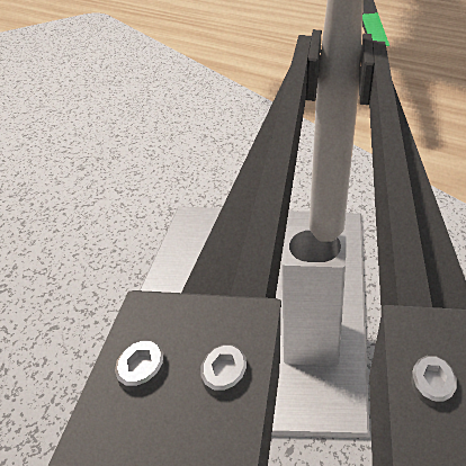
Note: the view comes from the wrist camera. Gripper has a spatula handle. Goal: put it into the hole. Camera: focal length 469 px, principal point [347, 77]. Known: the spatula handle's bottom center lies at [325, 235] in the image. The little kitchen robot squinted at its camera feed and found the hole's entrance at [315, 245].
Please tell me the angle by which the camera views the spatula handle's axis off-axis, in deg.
44
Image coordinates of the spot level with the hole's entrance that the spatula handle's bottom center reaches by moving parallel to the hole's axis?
[325, 241]
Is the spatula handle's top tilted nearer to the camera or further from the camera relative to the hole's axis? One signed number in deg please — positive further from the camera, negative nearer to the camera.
-1
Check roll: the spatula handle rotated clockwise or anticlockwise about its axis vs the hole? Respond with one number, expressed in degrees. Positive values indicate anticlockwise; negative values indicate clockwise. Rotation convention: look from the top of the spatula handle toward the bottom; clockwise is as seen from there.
+3
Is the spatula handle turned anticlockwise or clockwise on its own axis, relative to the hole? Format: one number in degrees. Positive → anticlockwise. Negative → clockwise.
+3
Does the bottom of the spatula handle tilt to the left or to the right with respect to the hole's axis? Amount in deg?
2° left
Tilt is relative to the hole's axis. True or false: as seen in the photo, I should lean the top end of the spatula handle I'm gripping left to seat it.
True
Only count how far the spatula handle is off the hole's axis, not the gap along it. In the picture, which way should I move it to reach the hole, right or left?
left
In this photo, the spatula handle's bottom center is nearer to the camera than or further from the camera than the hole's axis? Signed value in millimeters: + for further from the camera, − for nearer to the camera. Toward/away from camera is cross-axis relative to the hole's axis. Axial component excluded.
+1.9
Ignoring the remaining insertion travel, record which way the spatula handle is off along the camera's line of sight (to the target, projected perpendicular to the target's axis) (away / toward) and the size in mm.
Away, 1.9 mm
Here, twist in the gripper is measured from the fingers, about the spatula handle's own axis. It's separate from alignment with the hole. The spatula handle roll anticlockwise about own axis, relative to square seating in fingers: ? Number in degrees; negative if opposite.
+3
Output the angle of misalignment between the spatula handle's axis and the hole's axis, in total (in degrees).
2
